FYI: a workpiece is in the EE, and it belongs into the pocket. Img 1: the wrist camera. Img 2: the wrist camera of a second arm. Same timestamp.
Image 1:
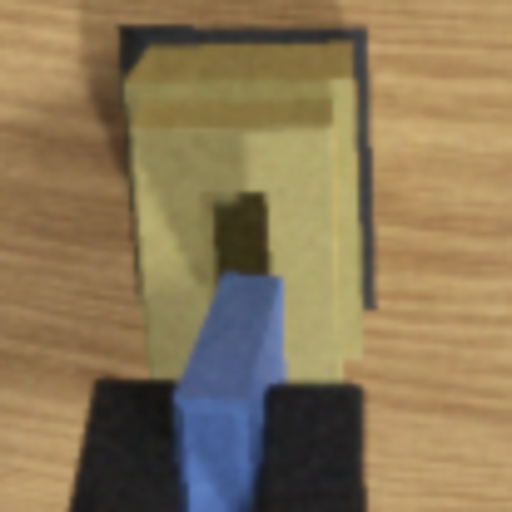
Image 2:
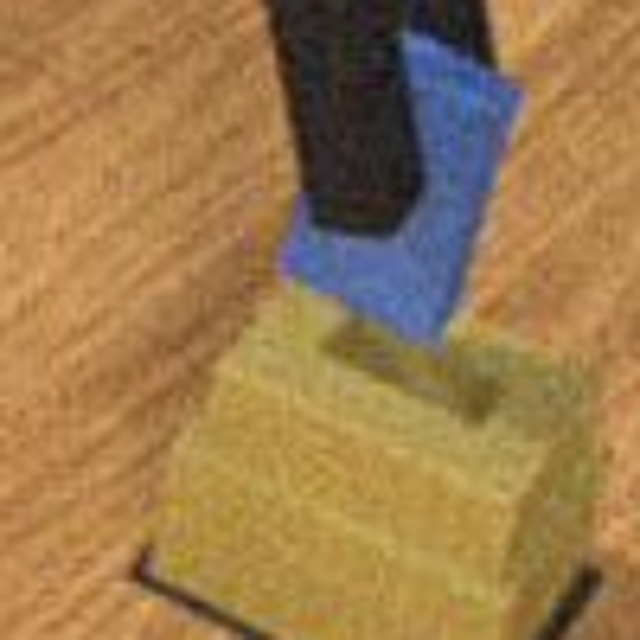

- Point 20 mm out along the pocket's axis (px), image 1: (216, 357)
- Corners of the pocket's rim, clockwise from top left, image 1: (199, 191), (266, 191), (274, 333), (209, 333)
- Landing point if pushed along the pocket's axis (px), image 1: (261, 309)
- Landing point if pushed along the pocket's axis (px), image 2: (351, 357)
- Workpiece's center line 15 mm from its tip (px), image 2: (401, 160)
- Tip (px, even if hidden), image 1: (255, 340)
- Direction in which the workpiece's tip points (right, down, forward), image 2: [-0.11, 0.76, 0.65]
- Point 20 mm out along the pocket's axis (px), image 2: (456, 194)
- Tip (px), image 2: (364, 298)
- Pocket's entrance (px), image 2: (414, 368)
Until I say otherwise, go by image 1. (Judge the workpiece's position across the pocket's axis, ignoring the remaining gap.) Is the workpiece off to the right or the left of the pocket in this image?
The right
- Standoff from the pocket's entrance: 7.0 mm
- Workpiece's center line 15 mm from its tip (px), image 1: (233, 417)
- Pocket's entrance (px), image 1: (237, 264)
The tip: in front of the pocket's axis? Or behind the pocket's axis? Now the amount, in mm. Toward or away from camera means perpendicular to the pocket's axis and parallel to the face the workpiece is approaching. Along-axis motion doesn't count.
4.4 mm behind
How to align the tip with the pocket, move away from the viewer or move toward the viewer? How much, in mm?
4.4 mm toward
